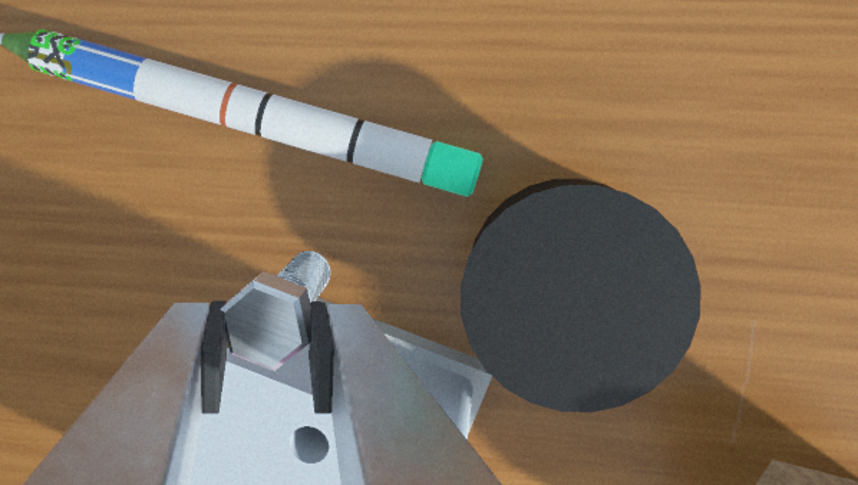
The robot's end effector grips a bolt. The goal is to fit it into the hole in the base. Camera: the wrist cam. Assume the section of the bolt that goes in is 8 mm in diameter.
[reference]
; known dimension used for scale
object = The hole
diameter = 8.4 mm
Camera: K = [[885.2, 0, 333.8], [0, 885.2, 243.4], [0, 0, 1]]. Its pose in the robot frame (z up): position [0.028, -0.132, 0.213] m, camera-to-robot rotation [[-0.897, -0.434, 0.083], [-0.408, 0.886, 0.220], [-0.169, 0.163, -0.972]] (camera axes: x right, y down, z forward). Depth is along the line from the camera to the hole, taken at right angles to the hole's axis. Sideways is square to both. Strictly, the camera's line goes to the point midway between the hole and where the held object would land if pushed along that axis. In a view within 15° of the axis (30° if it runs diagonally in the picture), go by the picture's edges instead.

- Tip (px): x=310, y=271
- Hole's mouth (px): x=309, y=445
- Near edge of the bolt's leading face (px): x=320, y=254
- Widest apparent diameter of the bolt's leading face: 42 px
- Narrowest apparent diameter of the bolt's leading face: 39 px
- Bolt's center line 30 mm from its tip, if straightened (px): x=266, y=323
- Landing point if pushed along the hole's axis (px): x=321, y=257

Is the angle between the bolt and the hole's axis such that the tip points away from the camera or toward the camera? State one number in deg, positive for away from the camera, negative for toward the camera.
0

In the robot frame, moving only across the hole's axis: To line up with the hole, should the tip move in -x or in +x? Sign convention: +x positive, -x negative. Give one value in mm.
-13.6

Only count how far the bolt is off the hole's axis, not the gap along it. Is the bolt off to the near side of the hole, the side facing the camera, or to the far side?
near

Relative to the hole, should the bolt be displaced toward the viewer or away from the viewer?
Away from the viewer

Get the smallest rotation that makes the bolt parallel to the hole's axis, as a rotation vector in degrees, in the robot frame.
[0, 0, 0]

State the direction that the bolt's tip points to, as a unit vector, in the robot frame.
[0.01, -0.08, -1.00]
